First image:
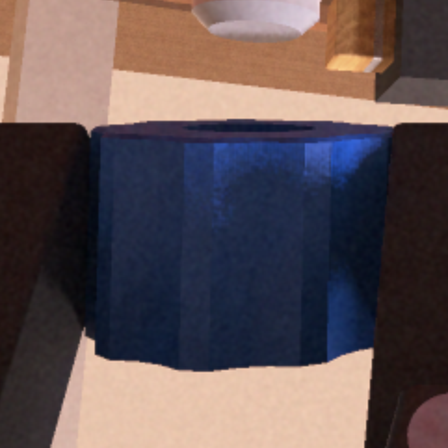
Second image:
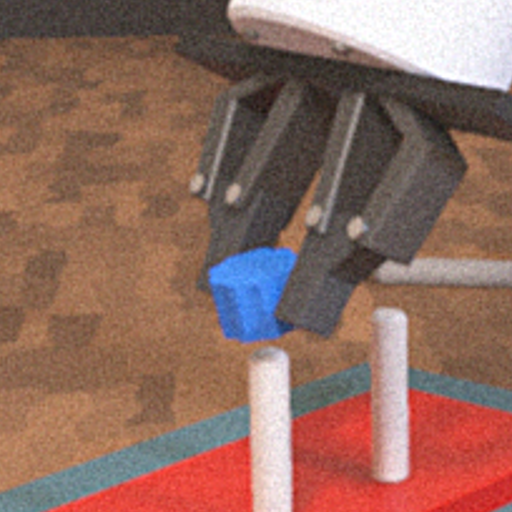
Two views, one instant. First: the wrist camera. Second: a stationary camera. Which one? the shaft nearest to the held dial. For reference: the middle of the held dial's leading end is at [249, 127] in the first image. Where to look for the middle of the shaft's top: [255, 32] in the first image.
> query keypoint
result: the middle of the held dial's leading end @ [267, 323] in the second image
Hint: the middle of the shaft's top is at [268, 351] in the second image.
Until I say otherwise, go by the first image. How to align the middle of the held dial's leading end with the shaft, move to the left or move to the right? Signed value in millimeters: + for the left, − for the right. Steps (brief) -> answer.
Leading end at [249, 127], shaft at [255, 32]
Gap along the axis ≈ 6.9 mm
Pushed straight on, it lands at [255, 32]
Its miss has a component of 0.9 px to the right
Scale that way ≈ 14.35 px/mm
Offset = 0.9 / 14.35 = 0.1 mm
Final answer: +0.1

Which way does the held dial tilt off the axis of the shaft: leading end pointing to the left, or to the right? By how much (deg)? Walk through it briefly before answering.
Leading end at [249, 127]
10 mm back along its center line: [246, 272]
If it were straight, that would be at [240, 274]
The difference has a component of 5.9 px to the right
At about 14.92 px/mm, that's 5.9 / 14.92 = 0.4 mm
Its rear end leans asin(0.4 / 10) = 2° that way, so its leading end points to the left
Final answer: left, 2 degrees

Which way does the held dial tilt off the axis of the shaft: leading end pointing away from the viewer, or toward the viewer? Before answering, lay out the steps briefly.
If it were straight, the held dial would be seen about 81° from end-on
It's seen about 94° from end-on
Its rear end leans 94 - 81 = 13° away from the viewer, so its leading end points toward the viewer
Final answer: toward
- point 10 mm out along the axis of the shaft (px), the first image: [246, 172]
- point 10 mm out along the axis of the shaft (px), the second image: [267, 309]
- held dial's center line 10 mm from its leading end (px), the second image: [258, 283]
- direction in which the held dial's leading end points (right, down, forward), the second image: [0.18, 0.91, 0.37]
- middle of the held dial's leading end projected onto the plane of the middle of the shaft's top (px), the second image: [268, 351]

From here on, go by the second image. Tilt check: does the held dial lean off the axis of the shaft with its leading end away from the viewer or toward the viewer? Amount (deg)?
away, 7 degrees

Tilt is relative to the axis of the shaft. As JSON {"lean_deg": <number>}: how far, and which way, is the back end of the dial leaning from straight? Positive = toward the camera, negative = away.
{"lean_deg": 7}
